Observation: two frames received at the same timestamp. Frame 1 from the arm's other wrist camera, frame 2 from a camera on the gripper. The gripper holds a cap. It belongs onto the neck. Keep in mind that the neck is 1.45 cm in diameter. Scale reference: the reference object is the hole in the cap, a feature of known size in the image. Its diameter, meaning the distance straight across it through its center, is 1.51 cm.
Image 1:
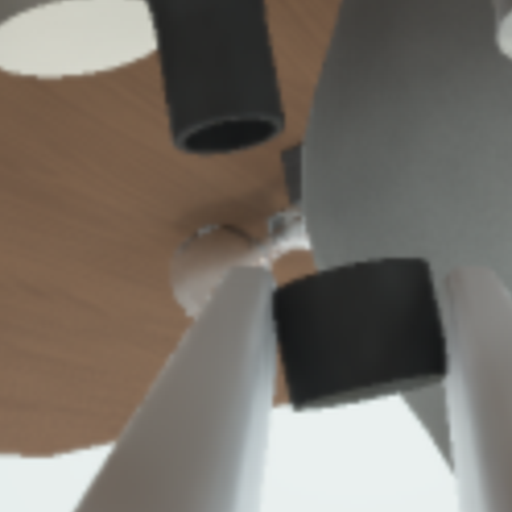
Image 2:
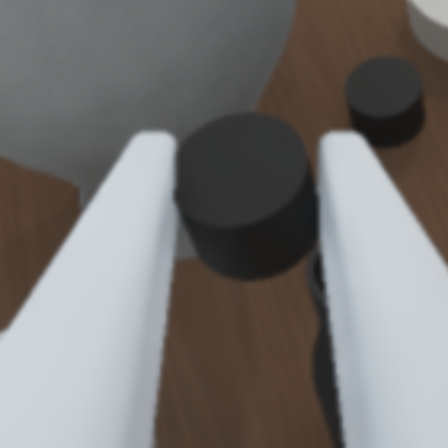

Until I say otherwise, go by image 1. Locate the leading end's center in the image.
(348, 278)

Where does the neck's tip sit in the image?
(229, 136)

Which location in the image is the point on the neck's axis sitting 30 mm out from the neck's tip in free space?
(270, 370)

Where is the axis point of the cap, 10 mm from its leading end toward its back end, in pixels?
(365, 360)

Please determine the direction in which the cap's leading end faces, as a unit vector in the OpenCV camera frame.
[-0.21, -0.97, 0.14]

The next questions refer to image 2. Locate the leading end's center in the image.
(257, 224)

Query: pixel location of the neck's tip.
(349, 267)

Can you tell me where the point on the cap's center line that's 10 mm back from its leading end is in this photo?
(243, 184)

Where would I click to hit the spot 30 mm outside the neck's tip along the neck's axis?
(324, 160)

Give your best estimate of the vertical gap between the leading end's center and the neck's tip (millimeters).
21.5

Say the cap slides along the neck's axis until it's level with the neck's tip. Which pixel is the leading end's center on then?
(281, 296)

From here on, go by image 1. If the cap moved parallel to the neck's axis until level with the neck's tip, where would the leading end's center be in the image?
(316, 109)
